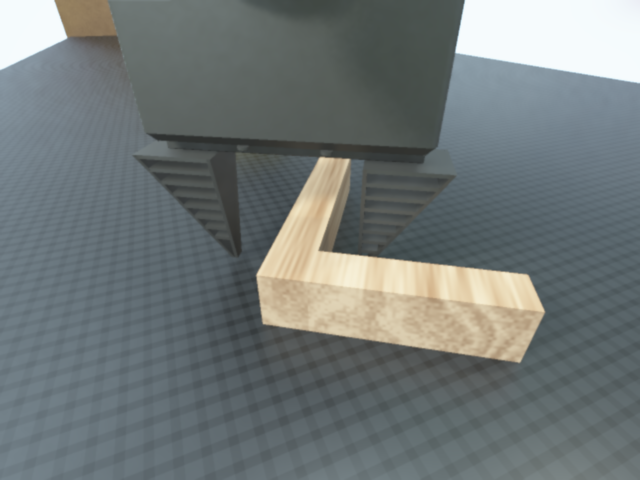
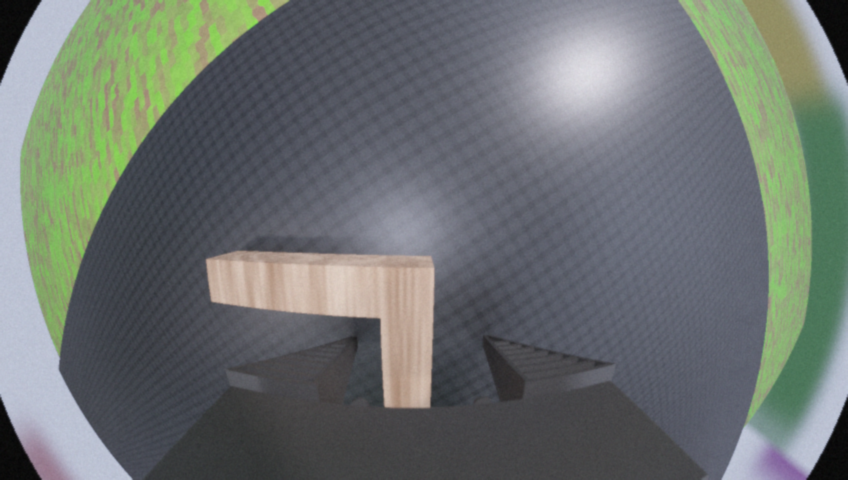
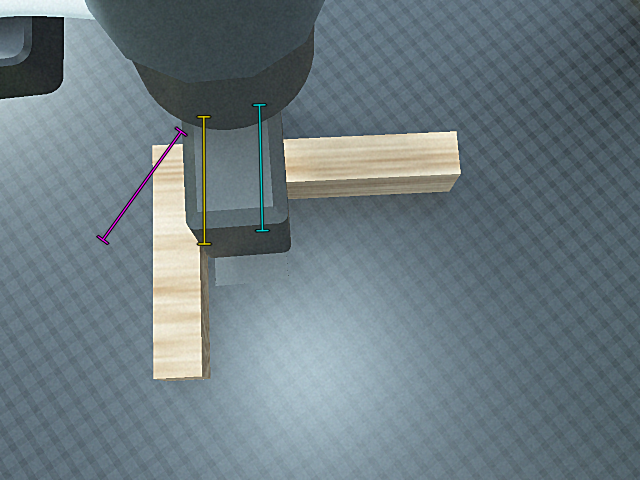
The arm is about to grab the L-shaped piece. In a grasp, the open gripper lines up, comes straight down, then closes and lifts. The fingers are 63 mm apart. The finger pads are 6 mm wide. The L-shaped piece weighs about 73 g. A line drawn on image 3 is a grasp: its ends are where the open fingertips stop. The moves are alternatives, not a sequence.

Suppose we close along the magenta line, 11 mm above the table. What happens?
A finger catches its edge, and pushes it aside.

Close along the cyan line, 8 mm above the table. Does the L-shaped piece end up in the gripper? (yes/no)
yes
